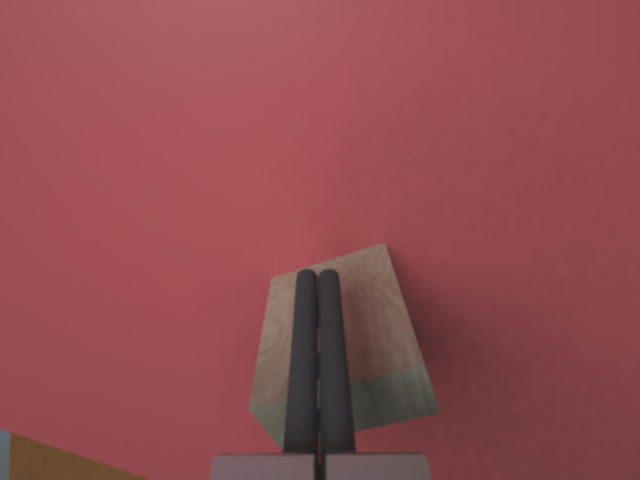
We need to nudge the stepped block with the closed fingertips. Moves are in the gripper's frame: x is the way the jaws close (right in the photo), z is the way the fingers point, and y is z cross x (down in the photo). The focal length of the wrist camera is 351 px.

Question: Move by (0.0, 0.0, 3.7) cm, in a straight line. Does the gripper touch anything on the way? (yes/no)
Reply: no

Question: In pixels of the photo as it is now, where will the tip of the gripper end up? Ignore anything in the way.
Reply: (317, 233)

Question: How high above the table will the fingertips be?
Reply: 1.4 cm

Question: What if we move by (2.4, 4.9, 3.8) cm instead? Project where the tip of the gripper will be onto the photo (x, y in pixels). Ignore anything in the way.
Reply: (365, 317)
